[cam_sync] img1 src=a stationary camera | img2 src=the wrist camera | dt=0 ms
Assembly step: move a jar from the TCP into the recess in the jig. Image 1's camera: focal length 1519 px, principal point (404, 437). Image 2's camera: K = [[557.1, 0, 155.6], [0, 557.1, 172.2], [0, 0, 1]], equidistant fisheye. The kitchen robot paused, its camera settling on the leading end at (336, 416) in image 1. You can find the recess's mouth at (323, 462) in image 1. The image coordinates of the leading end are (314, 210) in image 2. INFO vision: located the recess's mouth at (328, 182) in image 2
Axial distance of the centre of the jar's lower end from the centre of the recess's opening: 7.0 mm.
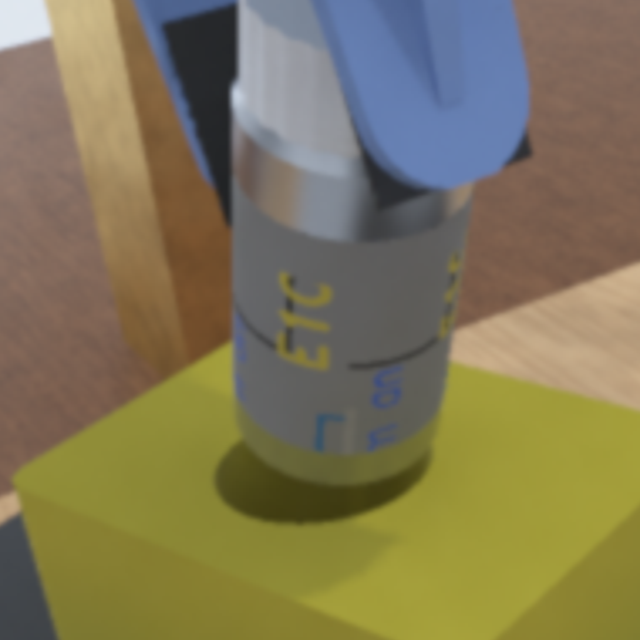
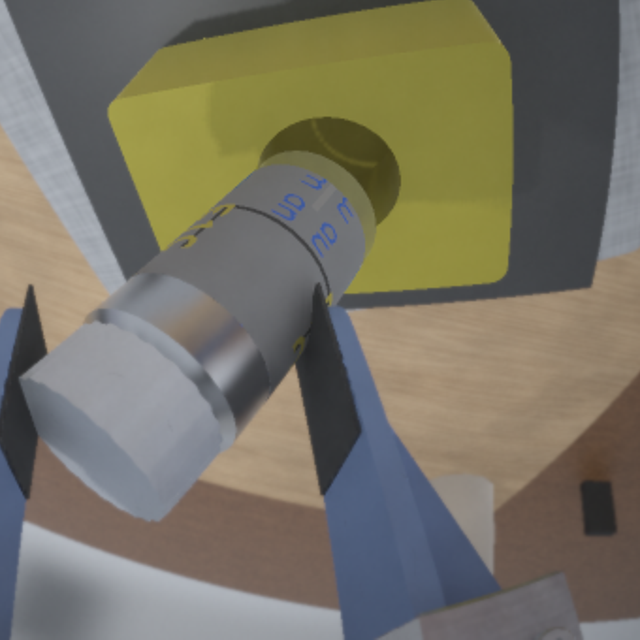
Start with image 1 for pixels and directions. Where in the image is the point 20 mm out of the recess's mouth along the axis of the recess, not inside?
(300, 330)

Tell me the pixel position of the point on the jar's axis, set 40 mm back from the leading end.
(353, 174)

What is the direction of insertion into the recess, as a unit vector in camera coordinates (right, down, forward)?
[0.12, 0.86, 0.50]

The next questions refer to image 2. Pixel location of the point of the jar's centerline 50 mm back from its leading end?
(153, 386)

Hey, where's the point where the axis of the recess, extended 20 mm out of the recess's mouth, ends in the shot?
(319, 246)

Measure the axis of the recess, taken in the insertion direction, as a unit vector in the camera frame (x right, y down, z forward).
[0.32, -0.54, 0.78]

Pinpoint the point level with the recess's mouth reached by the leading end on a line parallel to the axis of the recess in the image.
(317, 190)

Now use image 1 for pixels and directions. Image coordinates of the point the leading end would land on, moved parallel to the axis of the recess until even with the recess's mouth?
(344, 462)

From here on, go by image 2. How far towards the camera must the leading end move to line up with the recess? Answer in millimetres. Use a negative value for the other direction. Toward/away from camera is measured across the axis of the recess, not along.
2.1

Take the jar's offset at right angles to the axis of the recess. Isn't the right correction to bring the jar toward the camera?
Yes

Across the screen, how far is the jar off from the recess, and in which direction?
2.0 mm to the left

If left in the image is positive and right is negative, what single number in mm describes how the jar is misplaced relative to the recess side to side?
+2.0 mm

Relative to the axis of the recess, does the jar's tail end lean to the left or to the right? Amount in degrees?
left, 20 degrees

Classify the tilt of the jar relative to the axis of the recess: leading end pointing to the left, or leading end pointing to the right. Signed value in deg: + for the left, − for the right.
-20

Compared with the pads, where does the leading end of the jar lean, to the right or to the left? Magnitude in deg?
right, 39 degrees
